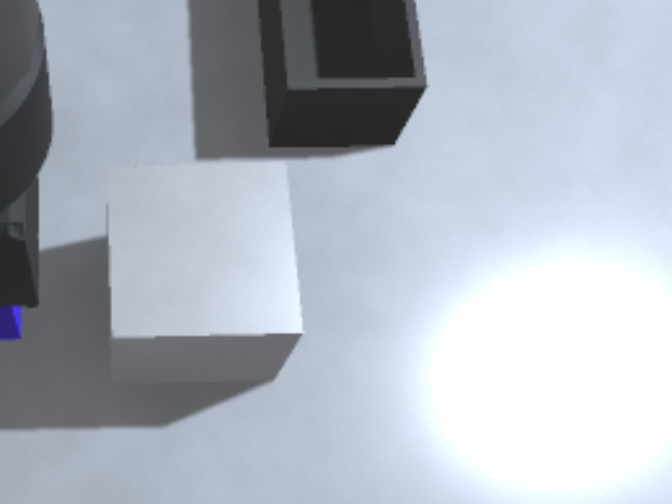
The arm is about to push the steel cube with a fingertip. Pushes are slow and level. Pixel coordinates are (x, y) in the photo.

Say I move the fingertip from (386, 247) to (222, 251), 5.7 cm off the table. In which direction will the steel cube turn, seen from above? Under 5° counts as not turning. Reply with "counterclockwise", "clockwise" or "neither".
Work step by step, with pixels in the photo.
In the photo, it goes mostly left.
The center of mass is at (194, 278). Projected to the push's height, it's at (199, 253).
The push's line passes through the center of mass.
Pushing left, through the center of mass, slides it with almost no turn.
Answer: neither
